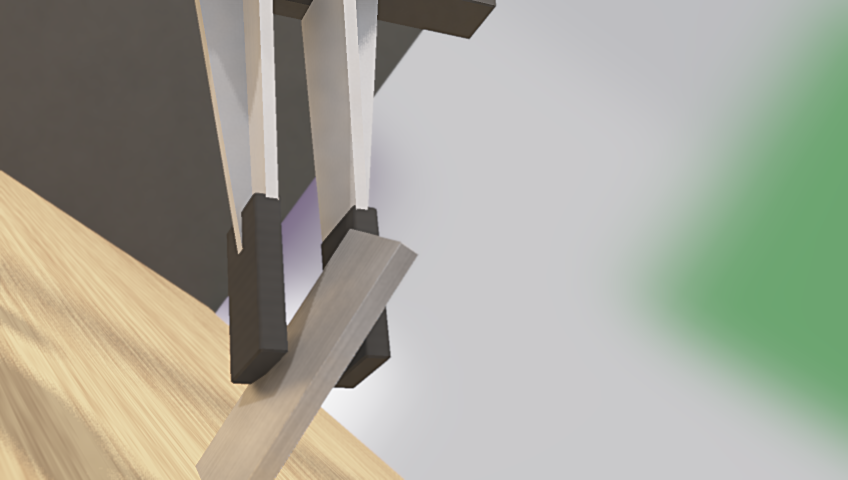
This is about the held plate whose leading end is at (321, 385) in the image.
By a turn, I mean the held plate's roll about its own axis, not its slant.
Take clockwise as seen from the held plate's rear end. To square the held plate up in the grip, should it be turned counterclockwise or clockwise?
clockwise

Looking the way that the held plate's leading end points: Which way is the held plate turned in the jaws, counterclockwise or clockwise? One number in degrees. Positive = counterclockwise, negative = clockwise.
26.6

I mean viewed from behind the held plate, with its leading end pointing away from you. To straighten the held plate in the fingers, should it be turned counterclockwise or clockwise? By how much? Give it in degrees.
26.6 degrees clockwise
